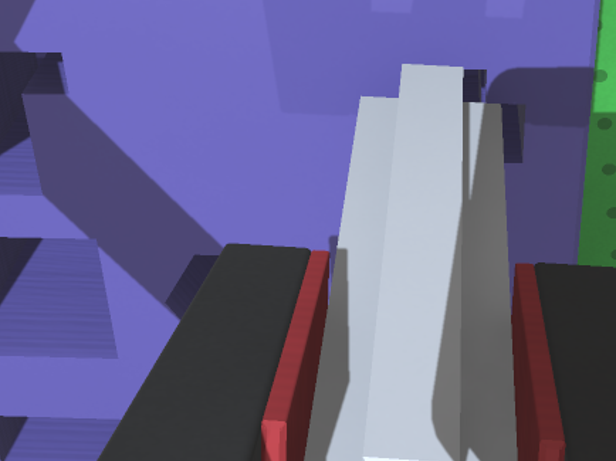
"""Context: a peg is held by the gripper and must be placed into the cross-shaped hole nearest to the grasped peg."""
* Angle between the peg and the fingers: 17°
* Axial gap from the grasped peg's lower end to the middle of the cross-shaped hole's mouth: 1.2 mm
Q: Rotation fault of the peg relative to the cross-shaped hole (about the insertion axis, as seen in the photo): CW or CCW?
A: CW
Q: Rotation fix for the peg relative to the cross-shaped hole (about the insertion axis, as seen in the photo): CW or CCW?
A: CCW
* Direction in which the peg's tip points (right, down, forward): [0.07, -0.50, 0.87]
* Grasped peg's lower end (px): [429, 120]
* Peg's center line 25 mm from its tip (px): [423, 229]
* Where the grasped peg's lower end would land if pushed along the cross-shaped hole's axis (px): [429, 116]
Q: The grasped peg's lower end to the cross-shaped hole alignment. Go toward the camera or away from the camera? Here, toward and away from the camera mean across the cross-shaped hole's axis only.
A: Away
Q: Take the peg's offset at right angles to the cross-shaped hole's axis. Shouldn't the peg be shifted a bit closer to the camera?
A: No
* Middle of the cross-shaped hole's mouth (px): [449, 133]
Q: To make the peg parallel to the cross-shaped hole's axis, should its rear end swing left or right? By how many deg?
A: 1° right
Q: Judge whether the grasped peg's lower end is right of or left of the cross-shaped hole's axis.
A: Left
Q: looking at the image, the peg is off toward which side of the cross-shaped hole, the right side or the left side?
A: the left side
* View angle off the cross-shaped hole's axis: 34°
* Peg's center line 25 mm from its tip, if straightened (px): [426, 229]
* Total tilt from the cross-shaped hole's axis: 1°
